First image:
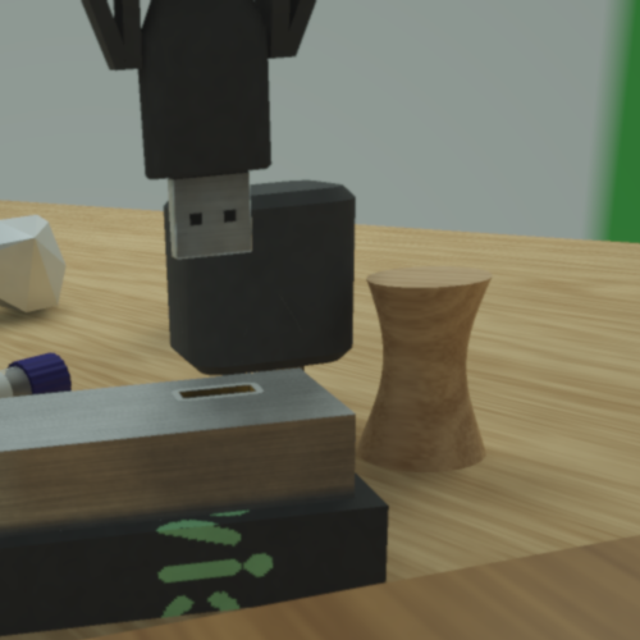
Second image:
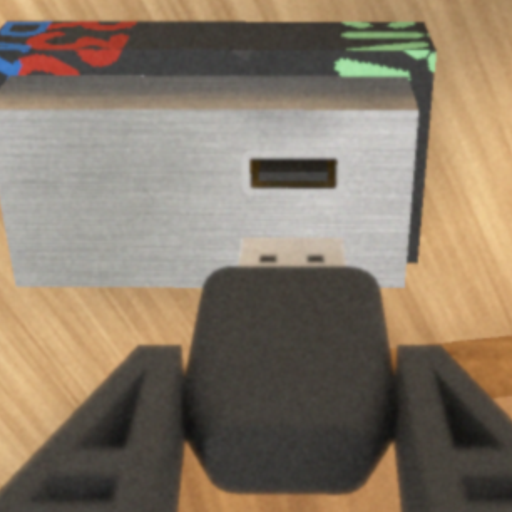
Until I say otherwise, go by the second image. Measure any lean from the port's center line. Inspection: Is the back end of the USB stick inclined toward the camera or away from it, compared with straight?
The back end is inclined 3.6° toward the camera.
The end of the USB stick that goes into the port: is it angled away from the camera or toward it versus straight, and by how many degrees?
Away from the camera, 3.6°
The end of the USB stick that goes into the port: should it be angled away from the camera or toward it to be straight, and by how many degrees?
Toward the camera, 3.6°
